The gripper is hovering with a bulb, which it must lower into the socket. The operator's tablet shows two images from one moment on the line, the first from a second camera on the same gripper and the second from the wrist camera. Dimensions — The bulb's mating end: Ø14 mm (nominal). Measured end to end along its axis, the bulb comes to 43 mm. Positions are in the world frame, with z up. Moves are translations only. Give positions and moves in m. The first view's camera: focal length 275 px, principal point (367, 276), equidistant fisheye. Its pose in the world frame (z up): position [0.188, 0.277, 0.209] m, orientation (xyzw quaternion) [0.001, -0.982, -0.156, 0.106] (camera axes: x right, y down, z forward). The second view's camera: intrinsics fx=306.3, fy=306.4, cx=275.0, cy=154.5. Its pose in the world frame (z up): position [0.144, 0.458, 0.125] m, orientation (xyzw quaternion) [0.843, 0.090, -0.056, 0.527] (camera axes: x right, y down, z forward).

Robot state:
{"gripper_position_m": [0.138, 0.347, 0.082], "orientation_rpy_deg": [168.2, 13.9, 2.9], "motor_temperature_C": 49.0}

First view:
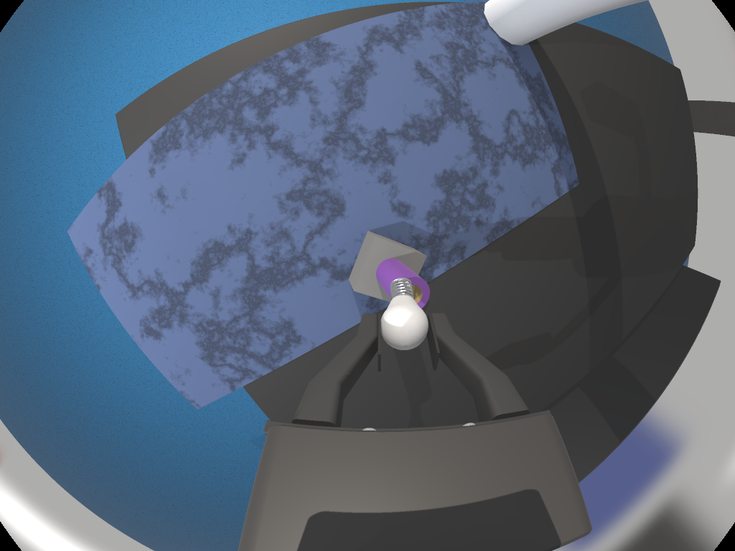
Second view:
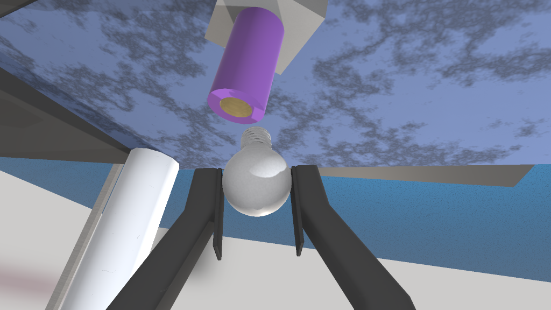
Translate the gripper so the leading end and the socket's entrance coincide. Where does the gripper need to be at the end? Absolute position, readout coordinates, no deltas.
[0.127, 0.357, 0.075]
